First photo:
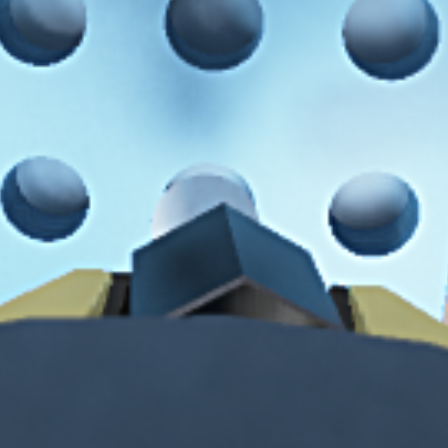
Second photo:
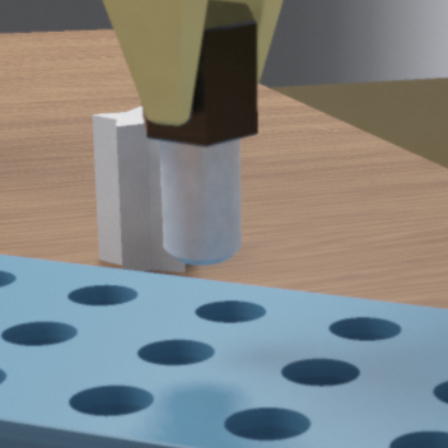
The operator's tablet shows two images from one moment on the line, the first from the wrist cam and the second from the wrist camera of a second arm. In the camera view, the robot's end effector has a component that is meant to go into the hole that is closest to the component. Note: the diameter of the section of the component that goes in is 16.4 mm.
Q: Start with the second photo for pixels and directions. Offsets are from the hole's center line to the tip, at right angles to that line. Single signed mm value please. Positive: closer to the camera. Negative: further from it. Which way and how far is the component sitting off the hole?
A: 3.3

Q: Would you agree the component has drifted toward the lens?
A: Yes

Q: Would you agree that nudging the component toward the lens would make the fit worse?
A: Yes

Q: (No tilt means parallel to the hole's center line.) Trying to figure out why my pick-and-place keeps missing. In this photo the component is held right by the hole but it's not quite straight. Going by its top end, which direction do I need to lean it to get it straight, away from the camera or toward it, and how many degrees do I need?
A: Away from the camera, 8°

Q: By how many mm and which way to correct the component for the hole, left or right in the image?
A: 6.3 mm left
